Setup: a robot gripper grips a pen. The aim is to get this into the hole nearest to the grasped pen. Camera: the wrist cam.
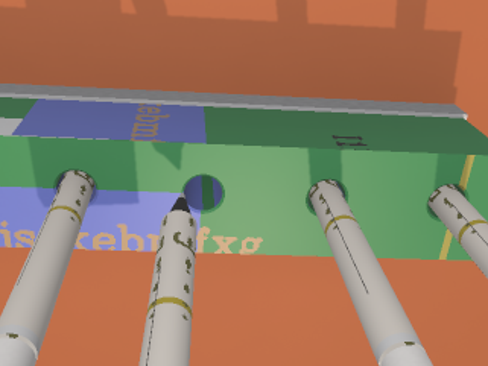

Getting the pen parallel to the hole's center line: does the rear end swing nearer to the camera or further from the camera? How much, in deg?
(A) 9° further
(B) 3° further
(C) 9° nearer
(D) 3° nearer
D
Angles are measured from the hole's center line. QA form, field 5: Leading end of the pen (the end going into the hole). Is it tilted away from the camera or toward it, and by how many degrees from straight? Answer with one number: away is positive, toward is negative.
-3°
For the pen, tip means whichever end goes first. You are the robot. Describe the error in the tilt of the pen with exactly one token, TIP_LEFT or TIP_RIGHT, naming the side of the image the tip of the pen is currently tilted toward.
TIP_RIGHT
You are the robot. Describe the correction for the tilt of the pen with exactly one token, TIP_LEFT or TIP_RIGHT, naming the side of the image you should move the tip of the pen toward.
TIP_LEFT
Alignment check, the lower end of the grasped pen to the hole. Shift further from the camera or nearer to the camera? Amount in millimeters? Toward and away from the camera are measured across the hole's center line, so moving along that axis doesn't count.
further, 3 mm
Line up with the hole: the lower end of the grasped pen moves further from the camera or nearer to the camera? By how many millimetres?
further, 3 mm
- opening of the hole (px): [203, 194]
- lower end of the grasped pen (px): [182, 194]
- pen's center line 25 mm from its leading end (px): [175, 255]
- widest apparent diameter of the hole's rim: 39 px
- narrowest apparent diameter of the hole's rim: 35 px
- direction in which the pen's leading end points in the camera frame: [0.00, -0.54, 0.84]
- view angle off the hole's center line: 25°
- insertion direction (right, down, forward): [-0.04, -0.49, 0.87]
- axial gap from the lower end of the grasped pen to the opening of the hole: 6 mm
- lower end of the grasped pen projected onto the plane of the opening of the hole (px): [182, 182]
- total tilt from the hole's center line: 4°
